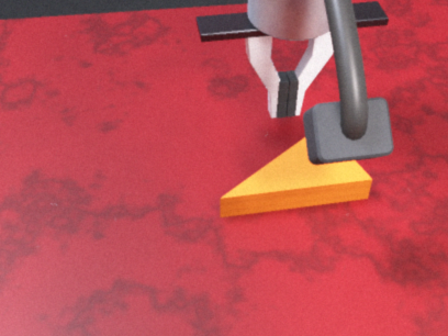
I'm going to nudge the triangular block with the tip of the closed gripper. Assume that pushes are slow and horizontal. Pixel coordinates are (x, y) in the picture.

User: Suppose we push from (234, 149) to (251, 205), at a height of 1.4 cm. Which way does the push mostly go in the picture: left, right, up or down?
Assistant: down

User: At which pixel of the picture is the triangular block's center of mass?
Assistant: (305, 175)

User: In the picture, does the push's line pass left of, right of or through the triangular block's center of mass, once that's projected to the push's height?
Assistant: Left of it

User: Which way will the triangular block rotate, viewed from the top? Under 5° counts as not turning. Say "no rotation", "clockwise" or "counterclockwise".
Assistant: counterclockwise
